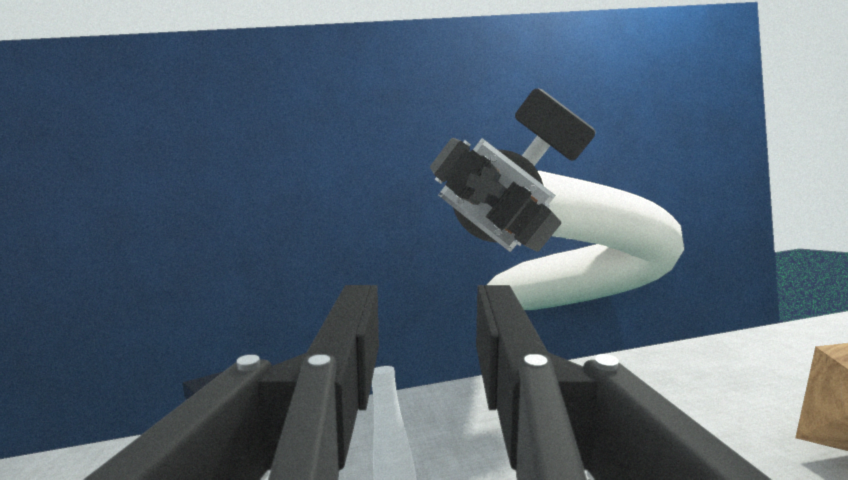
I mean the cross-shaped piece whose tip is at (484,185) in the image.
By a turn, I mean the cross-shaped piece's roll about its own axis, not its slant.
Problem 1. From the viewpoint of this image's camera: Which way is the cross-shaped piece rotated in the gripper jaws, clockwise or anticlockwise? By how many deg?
18° anticlockwise
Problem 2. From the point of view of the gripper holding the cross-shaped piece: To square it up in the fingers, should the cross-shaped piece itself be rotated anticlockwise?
yes
